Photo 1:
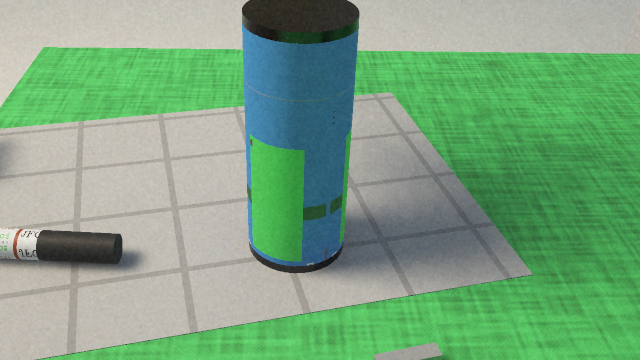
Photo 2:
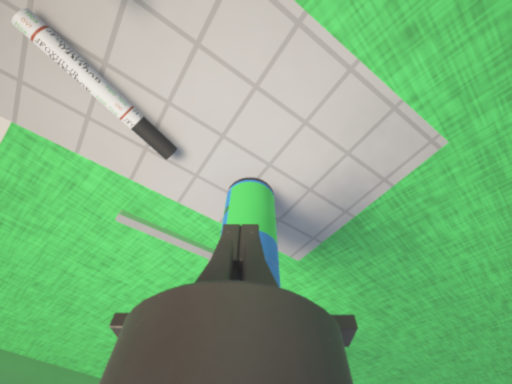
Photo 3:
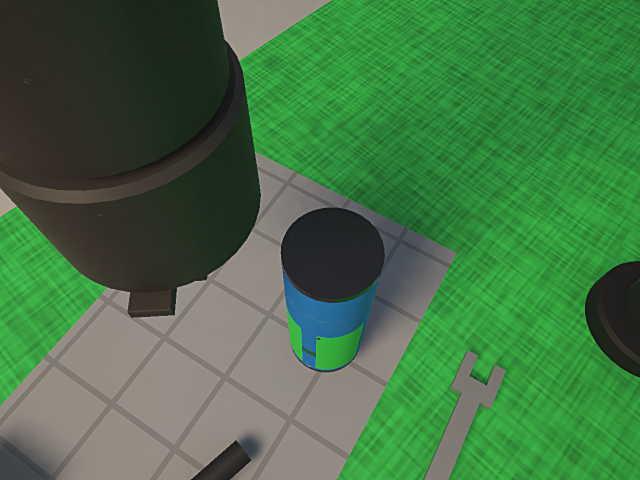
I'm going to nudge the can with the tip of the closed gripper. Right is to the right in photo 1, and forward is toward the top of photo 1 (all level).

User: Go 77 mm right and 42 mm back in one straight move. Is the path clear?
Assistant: No
